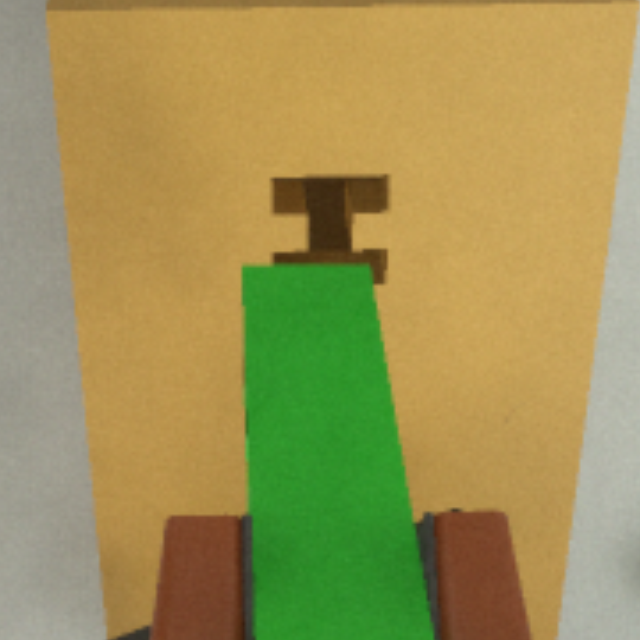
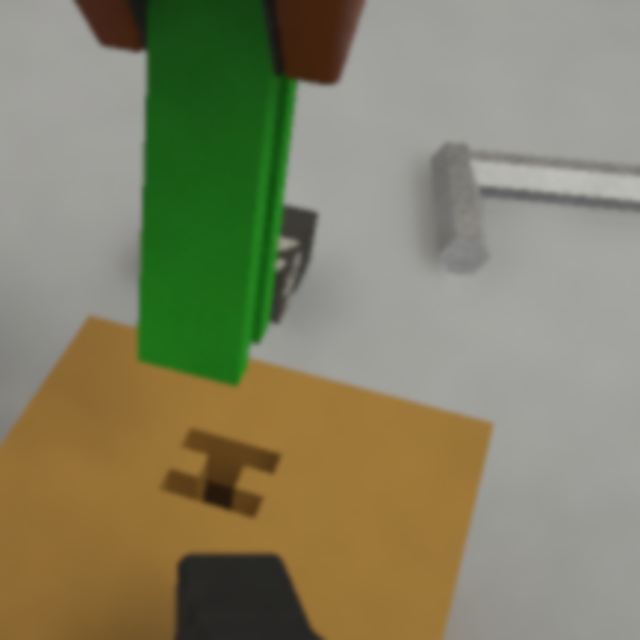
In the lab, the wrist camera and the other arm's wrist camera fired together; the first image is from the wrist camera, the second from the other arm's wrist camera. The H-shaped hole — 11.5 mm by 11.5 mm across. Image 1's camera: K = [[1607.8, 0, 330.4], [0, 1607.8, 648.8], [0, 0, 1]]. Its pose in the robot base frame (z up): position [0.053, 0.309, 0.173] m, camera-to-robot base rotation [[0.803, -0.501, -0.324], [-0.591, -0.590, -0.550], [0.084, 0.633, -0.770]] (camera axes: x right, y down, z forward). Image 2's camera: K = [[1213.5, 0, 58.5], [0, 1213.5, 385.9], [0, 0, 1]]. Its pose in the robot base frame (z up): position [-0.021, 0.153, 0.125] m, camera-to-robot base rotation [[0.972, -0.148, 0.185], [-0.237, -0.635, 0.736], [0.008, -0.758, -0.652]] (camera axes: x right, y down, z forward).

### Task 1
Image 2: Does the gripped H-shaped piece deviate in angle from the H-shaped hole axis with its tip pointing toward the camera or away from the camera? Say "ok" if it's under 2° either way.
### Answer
ok
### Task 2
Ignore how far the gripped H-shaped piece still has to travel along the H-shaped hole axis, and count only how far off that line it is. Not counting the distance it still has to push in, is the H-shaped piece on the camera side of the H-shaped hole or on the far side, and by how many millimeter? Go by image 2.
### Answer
On the far side, 0.7 mm.
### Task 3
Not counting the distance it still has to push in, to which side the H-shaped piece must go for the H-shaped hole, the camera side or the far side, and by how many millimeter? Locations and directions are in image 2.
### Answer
To the camera side, 0.7 mm.
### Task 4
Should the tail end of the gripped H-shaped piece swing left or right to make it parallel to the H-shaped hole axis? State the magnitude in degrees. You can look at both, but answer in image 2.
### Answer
Right, 1°
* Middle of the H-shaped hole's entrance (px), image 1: [330, 232]
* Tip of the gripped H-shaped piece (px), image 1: [305, 322]
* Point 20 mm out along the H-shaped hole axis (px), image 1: [348, 329]
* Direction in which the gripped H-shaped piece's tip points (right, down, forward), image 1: [-0.06, -0.63, 0.77]
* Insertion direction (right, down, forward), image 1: [-0.08, -0.63, 0.77]
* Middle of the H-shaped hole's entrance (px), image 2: [221, 471]
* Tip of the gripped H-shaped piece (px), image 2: [203, 343]
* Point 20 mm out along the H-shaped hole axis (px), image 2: [239, 337]
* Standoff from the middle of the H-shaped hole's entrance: 18.0 mm
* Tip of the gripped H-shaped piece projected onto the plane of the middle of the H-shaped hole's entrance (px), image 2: [190, 463]
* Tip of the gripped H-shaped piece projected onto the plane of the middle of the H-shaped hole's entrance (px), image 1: [292, 235]
